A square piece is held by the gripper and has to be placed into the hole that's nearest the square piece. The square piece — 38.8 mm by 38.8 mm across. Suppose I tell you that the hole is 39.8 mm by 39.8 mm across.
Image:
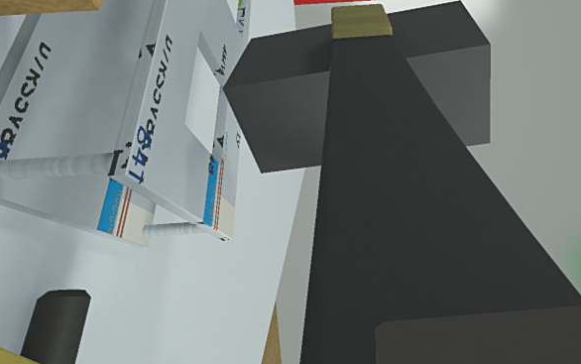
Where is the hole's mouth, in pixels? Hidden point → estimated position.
x=211, y=100
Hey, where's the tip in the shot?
x=255, y=103
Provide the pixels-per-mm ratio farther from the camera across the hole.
0.8
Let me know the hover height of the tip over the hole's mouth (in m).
0.018 m
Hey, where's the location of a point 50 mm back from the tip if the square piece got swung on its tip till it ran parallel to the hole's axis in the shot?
x=381, y=95
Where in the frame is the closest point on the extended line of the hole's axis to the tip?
x=256, y=97
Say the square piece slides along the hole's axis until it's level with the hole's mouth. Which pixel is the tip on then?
x=210, y=106
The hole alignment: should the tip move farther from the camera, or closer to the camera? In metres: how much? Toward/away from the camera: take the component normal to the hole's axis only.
farther, 0.001 m
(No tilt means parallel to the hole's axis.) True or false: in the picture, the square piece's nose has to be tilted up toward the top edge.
True
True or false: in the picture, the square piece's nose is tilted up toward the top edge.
False
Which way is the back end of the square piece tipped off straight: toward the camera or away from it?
The back end is tipped toward the camera.
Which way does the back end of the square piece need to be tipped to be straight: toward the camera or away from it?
The back end needs to be tipped away from the camera.
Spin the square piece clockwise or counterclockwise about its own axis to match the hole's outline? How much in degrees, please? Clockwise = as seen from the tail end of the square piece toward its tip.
counterclockwise, 27 degrees
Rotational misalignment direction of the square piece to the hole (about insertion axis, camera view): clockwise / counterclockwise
clockwise
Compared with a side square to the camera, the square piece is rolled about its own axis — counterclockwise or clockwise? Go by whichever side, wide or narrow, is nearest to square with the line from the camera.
counterclockwise
